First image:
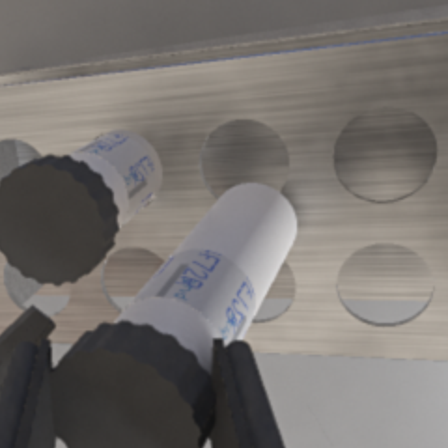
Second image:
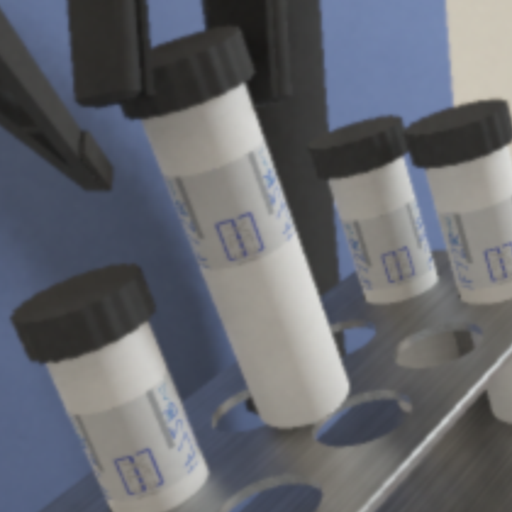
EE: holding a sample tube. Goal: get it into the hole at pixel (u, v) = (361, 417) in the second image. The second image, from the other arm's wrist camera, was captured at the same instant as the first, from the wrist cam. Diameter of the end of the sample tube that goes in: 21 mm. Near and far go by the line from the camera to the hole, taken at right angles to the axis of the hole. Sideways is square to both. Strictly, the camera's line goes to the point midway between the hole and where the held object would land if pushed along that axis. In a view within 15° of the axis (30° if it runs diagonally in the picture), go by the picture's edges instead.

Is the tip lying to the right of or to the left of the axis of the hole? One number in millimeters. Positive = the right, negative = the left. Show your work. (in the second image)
Tip at [305, 401], hole at [361, 417]
Gap along the axis ≈ 1.1 mm
Pushed straight in, it lands at [306, 406]
Its miss has a component of 48.5 px to the left
Scale that way ≈ 4.6 px/mm
Offset = 48.5 / 4.6 = 10.5 mm
So: -10.5

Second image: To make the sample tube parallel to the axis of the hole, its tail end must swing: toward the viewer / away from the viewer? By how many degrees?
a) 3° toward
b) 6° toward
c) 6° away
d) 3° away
c

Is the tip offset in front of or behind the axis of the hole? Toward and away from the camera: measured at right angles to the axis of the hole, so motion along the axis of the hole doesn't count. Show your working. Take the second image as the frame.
The second image: tip at [305, 401], hole at [361, 417]
The first image: tip at [254, 222], hole at [252, 285]
Let g be the gap along the axis, d the offset away from the second image's camera, and s the offset to the right in the second image
s ≈ -10.5 mm
In the second image it looks 7.3 mm out along the axis: 0.89 g + 0.46 d + 0.01 s = 7.3
In the first image it looks -14.4 mm out along the axis: 0.43 g - 0.86 d + 0.27 s = -14.4
Solving: g = 1.1 mm, d = 14.0 mm
So: behind

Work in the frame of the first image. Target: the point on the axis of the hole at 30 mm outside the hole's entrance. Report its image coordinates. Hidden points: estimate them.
[227, 337]

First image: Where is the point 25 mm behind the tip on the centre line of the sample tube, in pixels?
[225, 264]

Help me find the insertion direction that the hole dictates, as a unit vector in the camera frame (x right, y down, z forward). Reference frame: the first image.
[0.36, -0.38, 0.85]

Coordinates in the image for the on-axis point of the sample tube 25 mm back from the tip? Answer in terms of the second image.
[269, 307]

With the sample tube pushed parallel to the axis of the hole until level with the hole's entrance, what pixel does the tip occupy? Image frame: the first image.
[255, 220]
